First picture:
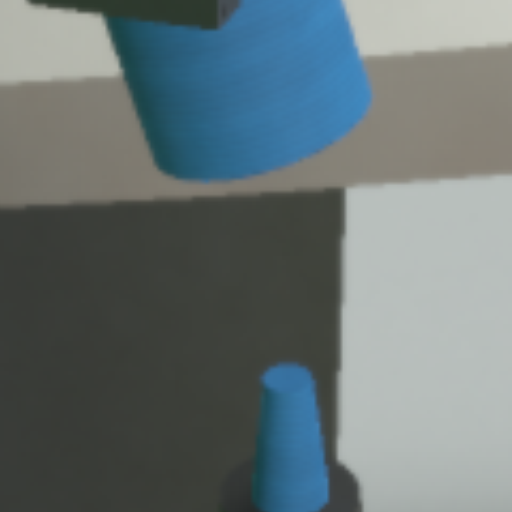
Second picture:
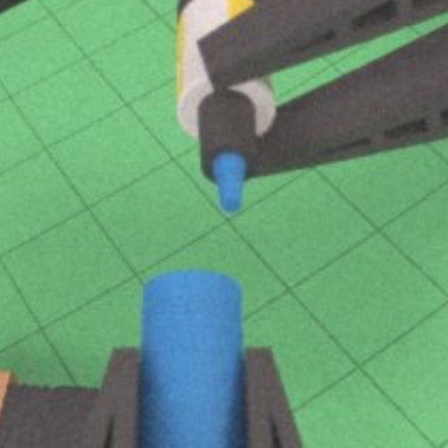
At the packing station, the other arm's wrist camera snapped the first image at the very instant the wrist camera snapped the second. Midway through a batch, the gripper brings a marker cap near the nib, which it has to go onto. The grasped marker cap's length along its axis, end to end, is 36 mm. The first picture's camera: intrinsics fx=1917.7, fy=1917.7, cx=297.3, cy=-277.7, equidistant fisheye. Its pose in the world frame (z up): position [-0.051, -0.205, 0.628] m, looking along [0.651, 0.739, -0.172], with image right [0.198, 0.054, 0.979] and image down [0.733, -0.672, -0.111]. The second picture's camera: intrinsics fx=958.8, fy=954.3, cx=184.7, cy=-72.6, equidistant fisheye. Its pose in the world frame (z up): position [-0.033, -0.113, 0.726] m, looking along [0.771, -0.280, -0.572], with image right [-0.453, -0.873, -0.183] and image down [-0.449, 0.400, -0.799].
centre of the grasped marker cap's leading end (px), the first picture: (263, 129)
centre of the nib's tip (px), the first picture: (287, 378)
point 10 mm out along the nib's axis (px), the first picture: (285, 253)
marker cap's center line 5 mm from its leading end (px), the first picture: (241, 62)
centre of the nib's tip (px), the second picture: (231, 205)
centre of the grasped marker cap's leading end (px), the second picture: (192, 289)
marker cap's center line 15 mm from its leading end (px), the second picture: (192, 379)
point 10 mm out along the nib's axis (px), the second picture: (233, 249)
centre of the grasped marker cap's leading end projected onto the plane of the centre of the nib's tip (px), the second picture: (191, 221)
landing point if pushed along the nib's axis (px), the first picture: (268, 318)
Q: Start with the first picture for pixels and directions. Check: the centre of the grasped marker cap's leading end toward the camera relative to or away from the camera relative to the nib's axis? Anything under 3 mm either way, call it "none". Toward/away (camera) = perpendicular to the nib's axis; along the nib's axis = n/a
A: away
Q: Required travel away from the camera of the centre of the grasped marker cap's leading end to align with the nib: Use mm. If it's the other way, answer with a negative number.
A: -7.3
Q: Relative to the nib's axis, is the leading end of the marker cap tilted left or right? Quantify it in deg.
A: 16.0° right
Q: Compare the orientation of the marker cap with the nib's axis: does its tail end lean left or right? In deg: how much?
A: 16.0° left
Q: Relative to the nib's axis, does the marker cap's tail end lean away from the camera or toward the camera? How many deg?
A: 6.0° away
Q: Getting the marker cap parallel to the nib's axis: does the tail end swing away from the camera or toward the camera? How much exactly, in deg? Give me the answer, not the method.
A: 6.0° toward
